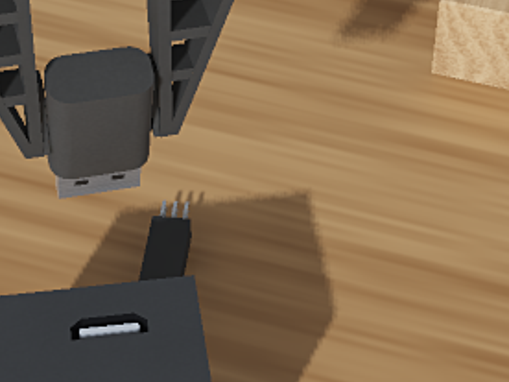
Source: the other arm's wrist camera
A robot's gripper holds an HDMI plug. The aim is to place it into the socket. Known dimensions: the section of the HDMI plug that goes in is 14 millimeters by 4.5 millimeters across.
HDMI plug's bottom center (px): (96, 182)
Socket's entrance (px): (109, 325)
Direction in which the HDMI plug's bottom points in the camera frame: [-0.11, 0.54, 0.83]
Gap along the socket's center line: 41 mm
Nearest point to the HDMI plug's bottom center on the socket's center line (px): (97, 173)
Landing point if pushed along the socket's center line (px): (109, 335)

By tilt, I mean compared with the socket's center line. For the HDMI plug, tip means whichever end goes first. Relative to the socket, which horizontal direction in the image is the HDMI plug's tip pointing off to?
Left

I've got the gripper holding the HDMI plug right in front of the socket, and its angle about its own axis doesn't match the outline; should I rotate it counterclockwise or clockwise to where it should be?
Rotate it 6° clockwise.

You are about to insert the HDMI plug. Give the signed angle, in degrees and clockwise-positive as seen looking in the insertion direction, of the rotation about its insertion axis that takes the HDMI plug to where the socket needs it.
+6°

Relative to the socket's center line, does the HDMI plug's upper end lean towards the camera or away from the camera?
Towards

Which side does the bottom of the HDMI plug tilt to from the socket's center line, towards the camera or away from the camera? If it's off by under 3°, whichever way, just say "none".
Away

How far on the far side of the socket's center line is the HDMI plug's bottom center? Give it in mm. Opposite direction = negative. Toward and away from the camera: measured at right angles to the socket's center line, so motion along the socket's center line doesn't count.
-2

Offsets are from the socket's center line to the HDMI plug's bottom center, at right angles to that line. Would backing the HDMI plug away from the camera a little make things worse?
No
